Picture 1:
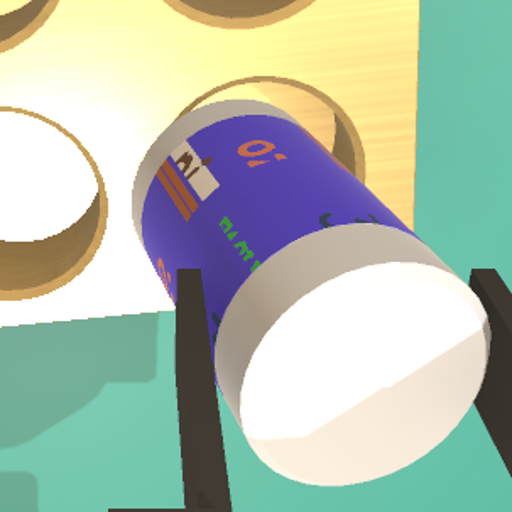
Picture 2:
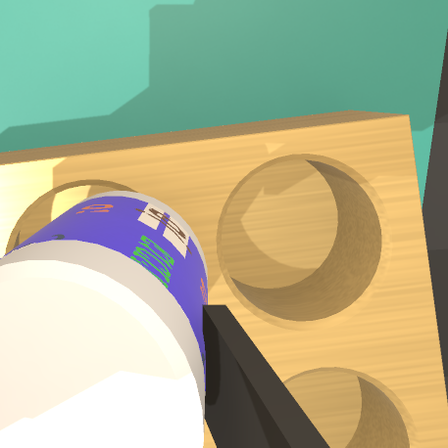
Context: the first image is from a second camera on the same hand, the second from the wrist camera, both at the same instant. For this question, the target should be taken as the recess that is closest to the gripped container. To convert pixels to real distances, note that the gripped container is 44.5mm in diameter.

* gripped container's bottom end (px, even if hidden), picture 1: [223, 190]
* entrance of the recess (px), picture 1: [258, 181]
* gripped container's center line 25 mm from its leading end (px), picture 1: [260, 239]
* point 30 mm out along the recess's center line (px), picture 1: [273, 237]
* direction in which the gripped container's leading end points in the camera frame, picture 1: [-0.23, -0.52, 0.82]
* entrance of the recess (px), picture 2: [92, 268]
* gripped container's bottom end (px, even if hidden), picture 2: [123, 272]
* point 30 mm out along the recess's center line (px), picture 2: [97, 306]
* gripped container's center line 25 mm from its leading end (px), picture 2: [108, 301]
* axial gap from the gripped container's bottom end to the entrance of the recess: 4.9 mm
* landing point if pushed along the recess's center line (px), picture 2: [122, 267]
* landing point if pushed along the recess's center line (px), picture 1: [222, 182]

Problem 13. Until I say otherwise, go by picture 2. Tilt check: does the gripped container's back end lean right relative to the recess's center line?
no

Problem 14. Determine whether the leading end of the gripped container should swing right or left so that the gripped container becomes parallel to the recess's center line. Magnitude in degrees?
12.7° left

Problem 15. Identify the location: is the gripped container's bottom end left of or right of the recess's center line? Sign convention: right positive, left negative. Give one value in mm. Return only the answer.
8.2

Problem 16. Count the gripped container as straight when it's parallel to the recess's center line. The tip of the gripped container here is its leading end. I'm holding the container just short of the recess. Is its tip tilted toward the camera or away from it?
Away from the camera.

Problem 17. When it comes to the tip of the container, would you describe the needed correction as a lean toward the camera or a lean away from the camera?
Toward
